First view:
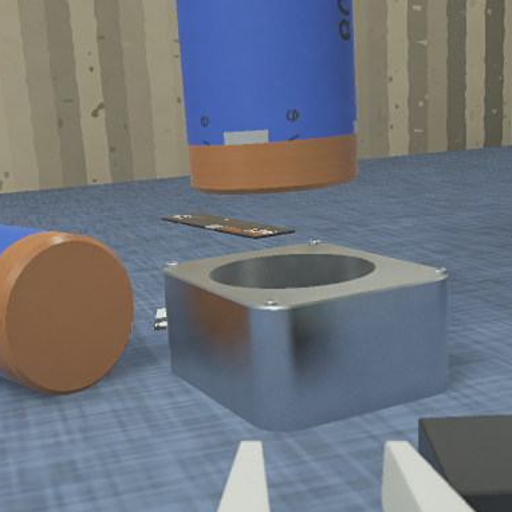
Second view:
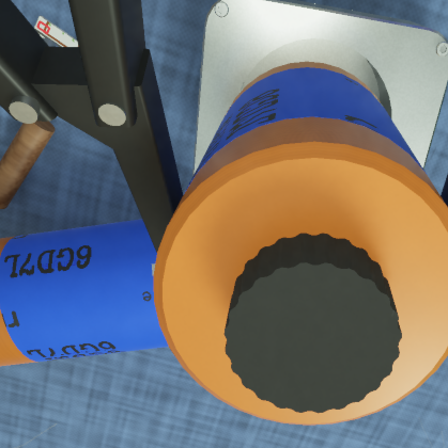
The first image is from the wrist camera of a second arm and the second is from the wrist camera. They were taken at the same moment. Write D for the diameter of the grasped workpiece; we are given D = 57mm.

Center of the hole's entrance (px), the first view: [291, 269]
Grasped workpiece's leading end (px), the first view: [274, 184]
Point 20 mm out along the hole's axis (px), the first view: [288, 212]
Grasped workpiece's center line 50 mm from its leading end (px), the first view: [265, 30]
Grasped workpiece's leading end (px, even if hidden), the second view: [305, 155]
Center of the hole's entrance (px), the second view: [312, 126]
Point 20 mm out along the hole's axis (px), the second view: [314, 139]
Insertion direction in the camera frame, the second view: [0.01, -0.52, 0.85]
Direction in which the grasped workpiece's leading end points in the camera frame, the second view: [0.02, -0.52, 0.85]
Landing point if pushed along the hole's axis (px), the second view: [303, 135]
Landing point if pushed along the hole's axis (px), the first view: [278, 270]
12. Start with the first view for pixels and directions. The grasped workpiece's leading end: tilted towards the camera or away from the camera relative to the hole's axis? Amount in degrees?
0°
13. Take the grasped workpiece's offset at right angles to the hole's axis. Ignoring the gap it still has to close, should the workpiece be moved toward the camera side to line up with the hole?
Yes
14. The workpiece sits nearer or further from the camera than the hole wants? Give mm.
Further, 0.6 mm.
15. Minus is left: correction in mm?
4.5 mm
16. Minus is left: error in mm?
-4.5 mm
